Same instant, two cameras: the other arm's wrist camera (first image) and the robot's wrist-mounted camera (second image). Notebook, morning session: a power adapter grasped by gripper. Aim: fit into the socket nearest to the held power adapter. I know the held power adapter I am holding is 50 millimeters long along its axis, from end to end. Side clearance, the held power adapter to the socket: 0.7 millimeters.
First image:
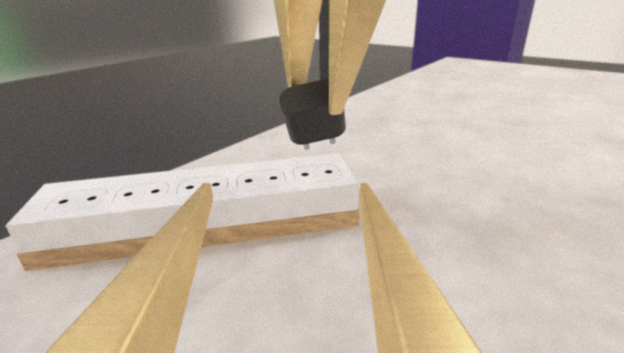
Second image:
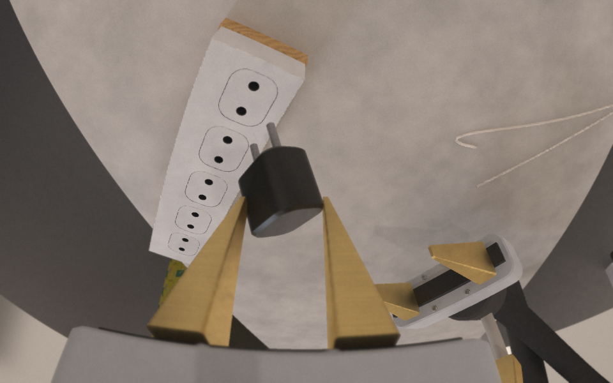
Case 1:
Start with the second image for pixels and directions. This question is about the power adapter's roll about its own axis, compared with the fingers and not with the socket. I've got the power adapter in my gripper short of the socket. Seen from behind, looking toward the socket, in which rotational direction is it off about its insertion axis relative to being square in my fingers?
Clockwise
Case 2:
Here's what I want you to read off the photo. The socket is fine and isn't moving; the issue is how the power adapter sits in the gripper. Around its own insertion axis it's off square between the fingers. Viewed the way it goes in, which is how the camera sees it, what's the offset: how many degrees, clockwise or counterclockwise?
36 degrees clockwise
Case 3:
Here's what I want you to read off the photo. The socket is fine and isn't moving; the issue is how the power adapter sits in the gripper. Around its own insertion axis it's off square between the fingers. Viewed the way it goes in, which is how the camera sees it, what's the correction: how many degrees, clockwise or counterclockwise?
36 degrees counterclockwise
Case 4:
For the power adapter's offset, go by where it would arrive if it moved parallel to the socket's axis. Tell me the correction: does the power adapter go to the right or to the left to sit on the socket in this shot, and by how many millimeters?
To the left, 12 millimeters
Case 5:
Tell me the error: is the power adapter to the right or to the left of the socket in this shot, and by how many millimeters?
To the right, 12 millimeters
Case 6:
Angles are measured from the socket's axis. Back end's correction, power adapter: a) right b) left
b
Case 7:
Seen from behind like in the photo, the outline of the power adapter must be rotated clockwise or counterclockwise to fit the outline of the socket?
counterclockwise
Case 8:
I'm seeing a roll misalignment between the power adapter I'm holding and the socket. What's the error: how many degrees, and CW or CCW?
3° CW
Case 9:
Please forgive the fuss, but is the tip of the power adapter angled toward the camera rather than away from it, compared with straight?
Yes
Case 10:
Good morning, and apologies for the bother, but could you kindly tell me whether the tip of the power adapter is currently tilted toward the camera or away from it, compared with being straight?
Toward
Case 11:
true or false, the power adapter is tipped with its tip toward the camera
true
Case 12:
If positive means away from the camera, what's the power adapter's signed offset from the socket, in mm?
+2 mm
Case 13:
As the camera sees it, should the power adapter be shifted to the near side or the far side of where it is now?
the near side
